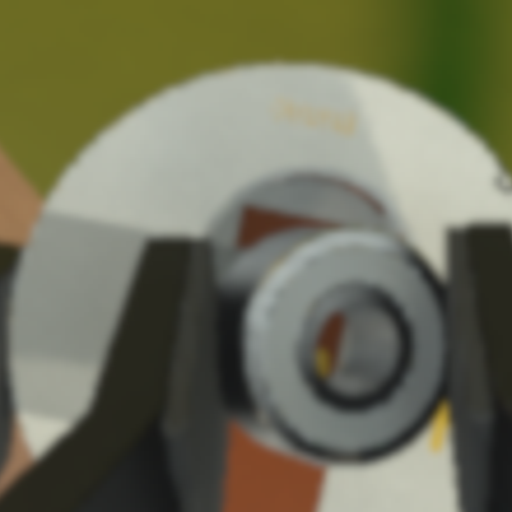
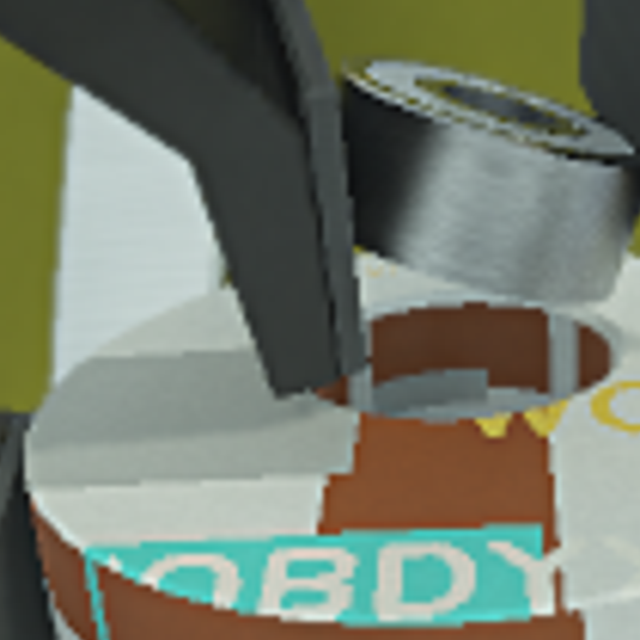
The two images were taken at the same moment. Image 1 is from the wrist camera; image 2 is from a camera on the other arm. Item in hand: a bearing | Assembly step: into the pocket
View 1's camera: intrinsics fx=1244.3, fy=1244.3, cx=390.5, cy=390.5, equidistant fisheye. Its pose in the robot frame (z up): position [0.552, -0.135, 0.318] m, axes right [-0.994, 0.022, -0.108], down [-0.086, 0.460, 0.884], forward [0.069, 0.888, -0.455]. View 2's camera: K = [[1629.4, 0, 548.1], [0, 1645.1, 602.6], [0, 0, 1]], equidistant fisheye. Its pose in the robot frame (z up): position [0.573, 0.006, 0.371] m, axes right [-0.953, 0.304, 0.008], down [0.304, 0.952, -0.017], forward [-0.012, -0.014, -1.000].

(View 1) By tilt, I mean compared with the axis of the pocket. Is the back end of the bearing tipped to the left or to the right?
right

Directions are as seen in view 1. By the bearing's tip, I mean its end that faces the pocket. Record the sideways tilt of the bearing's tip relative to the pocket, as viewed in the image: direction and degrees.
Left, 20°

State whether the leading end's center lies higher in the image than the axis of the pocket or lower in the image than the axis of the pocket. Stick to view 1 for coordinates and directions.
Lower

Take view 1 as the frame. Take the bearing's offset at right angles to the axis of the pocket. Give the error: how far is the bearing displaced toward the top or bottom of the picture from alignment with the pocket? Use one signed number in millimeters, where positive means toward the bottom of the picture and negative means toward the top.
+5.7 mm

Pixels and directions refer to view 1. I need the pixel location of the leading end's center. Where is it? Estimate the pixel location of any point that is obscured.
(312, 341)

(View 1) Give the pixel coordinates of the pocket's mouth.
(309, 282)

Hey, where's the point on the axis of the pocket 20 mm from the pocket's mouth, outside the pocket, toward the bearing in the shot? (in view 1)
(327, 290)

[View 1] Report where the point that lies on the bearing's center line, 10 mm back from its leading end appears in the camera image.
(355, 348)

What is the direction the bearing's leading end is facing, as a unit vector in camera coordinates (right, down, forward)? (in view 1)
[-0.48, -0.10, 0.87]

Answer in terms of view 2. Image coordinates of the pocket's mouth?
(458, 348)

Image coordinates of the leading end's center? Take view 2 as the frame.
(458, 240)

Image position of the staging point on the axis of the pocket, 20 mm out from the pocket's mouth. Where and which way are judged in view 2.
(446, 98)

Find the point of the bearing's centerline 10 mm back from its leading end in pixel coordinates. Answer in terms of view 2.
(499, 110)

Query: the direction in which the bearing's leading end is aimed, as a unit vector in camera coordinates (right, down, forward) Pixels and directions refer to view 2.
[-0.30, 0.86, 0.42]

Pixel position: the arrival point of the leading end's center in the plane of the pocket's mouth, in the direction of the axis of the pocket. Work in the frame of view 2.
(465, 377)

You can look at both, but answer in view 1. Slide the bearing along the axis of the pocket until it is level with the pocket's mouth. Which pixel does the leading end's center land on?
(303, 333)

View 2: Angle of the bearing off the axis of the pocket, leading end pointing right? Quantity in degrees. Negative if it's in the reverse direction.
-19

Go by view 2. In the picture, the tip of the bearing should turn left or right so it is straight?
right

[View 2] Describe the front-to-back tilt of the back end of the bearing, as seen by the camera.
Leaning away from the camera

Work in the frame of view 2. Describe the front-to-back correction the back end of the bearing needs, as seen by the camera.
Leaning toward the camera
